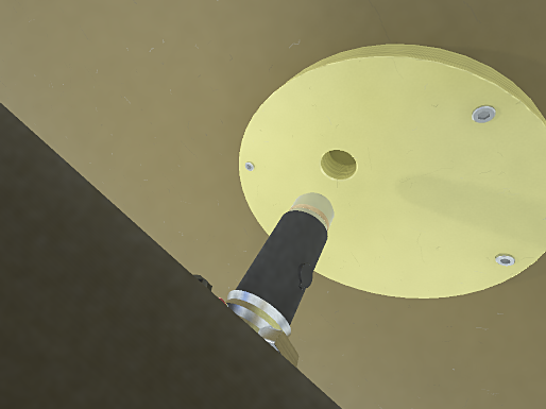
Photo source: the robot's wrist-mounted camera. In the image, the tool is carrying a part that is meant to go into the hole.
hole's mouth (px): (337, 165)
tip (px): (315, 205)
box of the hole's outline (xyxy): [320, 150, 355, 180]
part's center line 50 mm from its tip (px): (255, 319)
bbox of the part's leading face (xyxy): [300, 192, 332, 217]
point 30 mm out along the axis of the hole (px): (315, 205)
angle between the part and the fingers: 50 degrees
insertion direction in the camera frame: [0.52, -0.57, 0.64]
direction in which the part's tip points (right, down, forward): [0.52, -0.57, 0.63]
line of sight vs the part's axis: 43 degrees
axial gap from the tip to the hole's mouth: 30 mm
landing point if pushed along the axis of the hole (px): (337, 166)
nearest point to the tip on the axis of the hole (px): (316, 205)
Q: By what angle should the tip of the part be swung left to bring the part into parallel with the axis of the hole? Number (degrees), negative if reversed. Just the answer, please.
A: 0
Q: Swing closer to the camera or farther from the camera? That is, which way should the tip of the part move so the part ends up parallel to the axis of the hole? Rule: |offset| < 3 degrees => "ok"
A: ok
